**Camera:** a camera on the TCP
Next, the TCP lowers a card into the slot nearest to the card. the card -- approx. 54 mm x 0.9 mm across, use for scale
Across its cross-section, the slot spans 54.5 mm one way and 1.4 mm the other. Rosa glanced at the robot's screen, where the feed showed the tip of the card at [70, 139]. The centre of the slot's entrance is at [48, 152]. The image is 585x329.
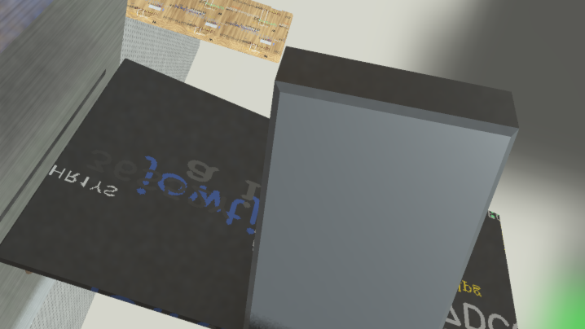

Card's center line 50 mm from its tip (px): [349, 244]
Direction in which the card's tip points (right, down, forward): [-0.88, -0.38, -0.30]
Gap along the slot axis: 3.4 mm
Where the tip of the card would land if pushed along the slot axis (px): [48, 133]
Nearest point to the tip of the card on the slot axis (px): [69, 157]

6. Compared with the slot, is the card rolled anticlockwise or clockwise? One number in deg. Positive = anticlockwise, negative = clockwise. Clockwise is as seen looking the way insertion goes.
0

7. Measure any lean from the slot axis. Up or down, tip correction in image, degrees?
Down 6°

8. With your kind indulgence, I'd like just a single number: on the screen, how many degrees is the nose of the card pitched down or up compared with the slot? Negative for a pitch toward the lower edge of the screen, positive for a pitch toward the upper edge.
+6°

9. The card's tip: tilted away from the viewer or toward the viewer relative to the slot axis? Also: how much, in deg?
Toward, 6°

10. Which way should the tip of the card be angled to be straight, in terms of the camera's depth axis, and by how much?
Away from the camera, 6°

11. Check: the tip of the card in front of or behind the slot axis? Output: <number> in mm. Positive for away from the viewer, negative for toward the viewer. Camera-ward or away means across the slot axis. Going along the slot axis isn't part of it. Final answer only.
-3.0

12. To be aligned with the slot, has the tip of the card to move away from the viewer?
Yes
